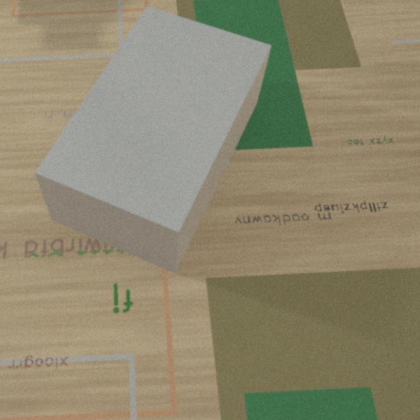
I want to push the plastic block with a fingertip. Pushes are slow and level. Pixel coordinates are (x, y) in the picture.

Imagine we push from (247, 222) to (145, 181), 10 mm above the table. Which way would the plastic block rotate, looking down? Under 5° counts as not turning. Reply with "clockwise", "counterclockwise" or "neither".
clockwise
